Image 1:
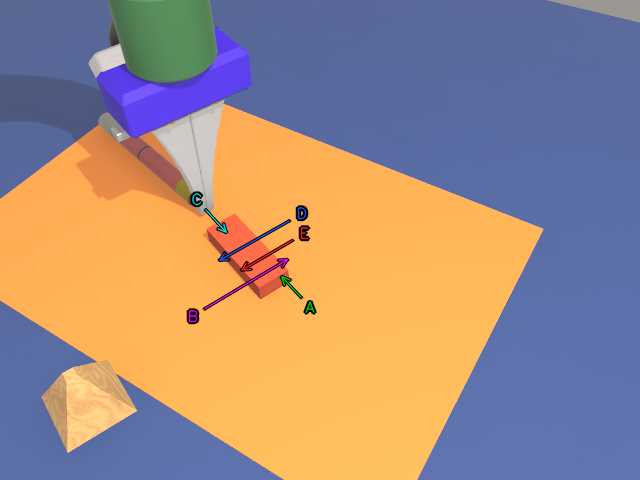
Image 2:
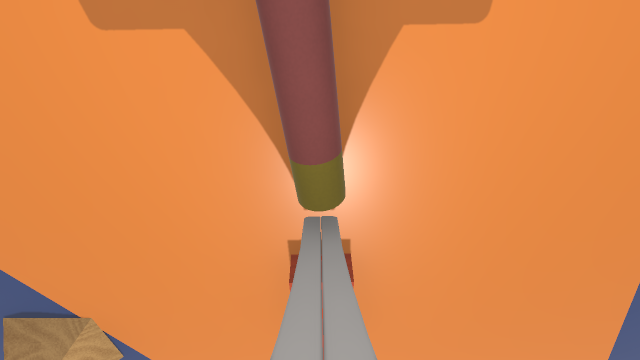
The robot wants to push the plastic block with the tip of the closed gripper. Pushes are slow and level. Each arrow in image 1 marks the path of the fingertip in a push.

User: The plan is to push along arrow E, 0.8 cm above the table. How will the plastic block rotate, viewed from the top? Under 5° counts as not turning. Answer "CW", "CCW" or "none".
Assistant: CW
